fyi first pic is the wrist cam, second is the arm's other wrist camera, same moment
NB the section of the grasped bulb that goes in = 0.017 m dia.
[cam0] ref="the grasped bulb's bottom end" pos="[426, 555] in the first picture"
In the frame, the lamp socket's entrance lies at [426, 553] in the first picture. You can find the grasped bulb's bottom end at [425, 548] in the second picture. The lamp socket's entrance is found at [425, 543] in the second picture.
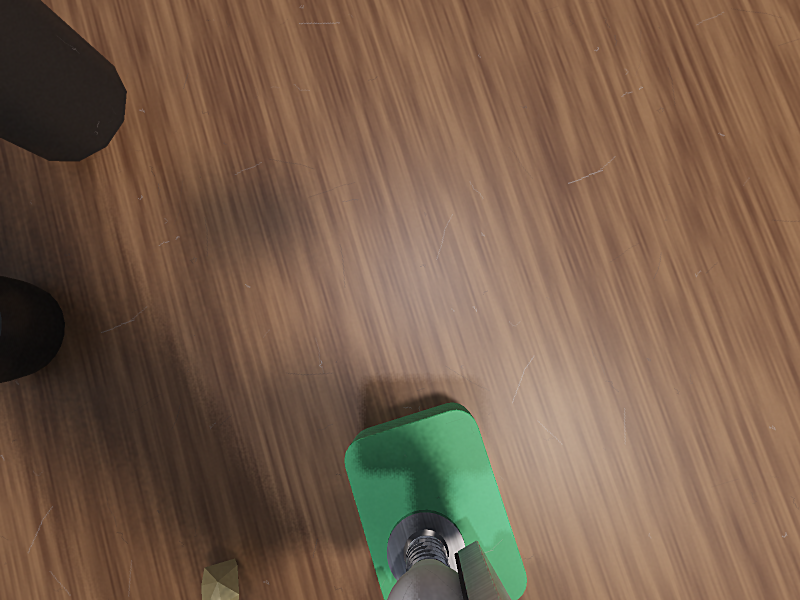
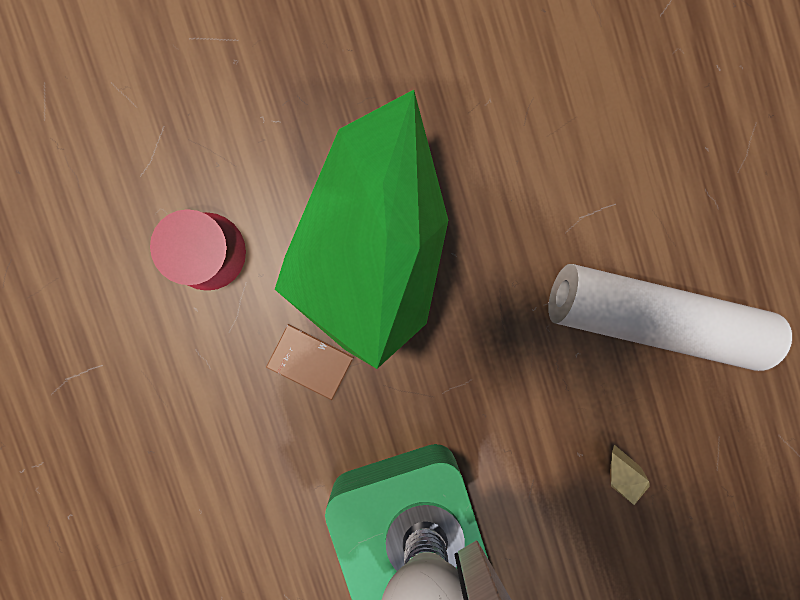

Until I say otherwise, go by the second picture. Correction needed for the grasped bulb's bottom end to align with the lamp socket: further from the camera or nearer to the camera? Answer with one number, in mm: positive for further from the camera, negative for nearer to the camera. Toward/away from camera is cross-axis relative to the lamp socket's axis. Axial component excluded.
0
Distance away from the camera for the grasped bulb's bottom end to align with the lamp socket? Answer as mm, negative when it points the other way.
0
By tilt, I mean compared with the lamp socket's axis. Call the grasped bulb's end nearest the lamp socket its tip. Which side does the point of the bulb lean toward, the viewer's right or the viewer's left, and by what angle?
The viewer's right, 2°
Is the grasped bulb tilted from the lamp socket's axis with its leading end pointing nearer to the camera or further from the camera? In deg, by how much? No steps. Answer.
further, 3 degrees
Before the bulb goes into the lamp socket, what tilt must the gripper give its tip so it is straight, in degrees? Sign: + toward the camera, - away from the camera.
+3°
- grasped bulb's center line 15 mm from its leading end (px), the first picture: [428, 579]
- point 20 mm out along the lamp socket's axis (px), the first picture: [426, 582]
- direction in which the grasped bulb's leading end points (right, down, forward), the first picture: [0.00, 0.04, 1.00]
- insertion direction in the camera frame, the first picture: [0.05, 0.08, 1.00]
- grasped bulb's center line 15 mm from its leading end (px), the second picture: [426, 572]
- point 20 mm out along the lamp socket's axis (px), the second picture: [429, 578]
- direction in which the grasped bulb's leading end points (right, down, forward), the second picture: [0.02, 0.01, 1.00]
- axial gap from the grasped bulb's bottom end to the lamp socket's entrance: 2 mm
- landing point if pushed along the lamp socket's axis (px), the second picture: [424, 544]
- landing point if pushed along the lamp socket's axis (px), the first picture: [426, 552]
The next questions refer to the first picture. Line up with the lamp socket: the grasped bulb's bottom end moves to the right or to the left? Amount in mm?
0 mm
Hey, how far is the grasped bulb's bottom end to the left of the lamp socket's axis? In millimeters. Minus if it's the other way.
0
